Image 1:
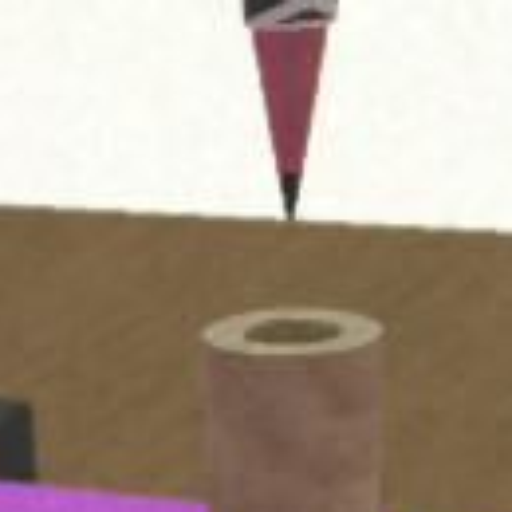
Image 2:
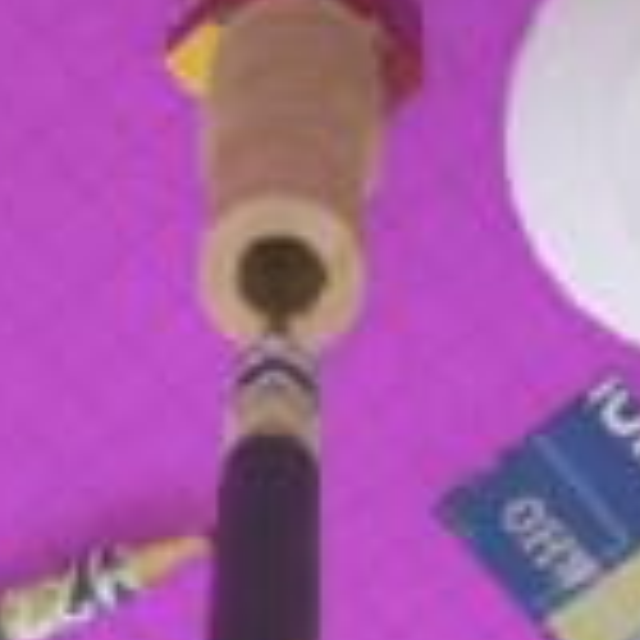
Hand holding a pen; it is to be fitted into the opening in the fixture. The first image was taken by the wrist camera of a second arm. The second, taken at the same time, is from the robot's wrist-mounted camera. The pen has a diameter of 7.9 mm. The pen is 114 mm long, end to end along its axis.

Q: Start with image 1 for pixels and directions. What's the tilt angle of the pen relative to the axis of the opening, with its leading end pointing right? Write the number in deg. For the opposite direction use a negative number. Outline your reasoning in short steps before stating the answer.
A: Leading end at x=290, y=217
10 mm back along its center line: x=289, y=89
If it were straight, that would be at x=290, y=89
The difference has a component of 0.7 px left
At about 12.06 px/mm, that's 0.7 / 12.06 = 0.1 mm
Its rear end leans asin(0.1 / 10) = 1° that way, so its leading end points right
So: 1
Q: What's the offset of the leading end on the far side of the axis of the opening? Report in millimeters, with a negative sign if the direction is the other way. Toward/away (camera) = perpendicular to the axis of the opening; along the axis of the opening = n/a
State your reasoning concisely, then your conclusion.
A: Image 1: leading end at x=290, y=217, opening at x=292, y=331
Image 2: leading end at x=279, y=315, opening at x=281, y=277
Let g be the gap along the axis, d the offset away from image 1's camera, and s the offset to the right in image 1
s ≈ -0.2 mm
In image 1 it looks 9.1 mm out along the axis: 0.97 g + 0.24 d = 9.1
In image 2 it looks 3.4 mm out along the axis: 0.33 g + 0.86 d - 0.39 s = 3.4
Solving: g = 9.3 mm, d = 0.3 mm
So: 0.3
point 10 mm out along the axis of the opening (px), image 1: x=292, y=210
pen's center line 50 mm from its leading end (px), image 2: x=266, y=554
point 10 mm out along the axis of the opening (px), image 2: x=278, y=314
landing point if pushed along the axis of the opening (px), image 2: x=281, y=280
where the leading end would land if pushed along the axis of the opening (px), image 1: x=290, y=330
